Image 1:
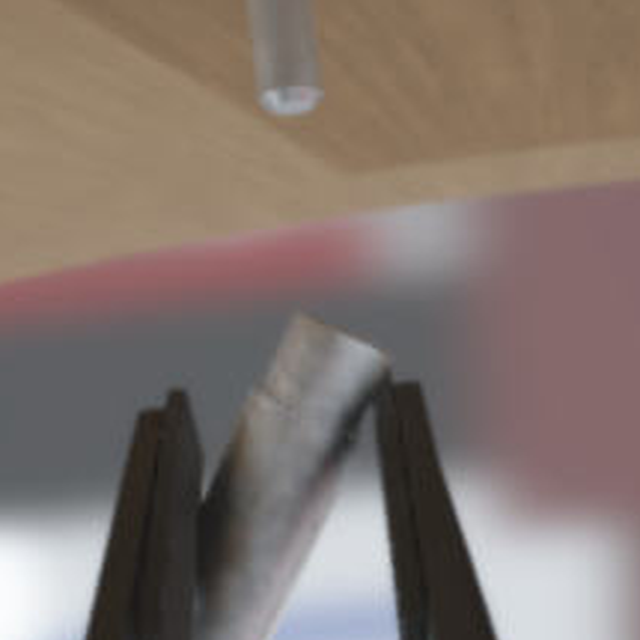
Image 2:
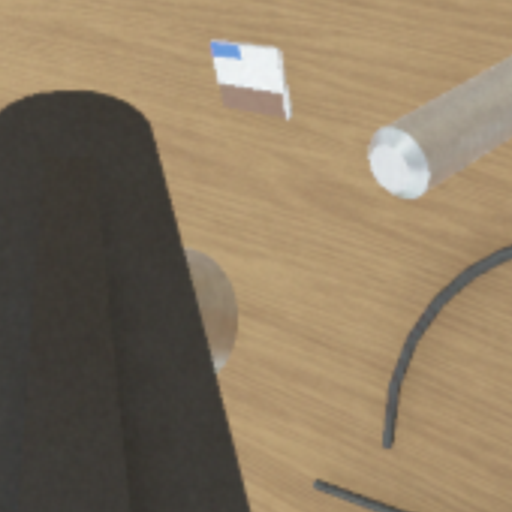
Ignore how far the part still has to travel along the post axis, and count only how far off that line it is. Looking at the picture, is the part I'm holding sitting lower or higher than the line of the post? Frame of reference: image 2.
lower

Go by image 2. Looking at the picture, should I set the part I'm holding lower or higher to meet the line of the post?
higher

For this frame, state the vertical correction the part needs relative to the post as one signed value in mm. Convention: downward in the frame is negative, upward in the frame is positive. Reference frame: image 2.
+1.8 mm

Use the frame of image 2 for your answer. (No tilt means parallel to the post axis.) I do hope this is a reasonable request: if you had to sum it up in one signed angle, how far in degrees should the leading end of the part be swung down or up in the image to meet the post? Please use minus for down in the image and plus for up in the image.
+18°

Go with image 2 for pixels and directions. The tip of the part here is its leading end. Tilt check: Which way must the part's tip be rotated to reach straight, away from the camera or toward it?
The tip must be rotated 25° toward the camera.

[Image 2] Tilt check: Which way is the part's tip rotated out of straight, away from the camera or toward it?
The tip is rotated 25° away from the camera.

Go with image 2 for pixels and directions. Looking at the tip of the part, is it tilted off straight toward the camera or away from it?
Away

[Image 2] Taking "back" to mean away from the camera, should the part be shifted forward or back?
forward
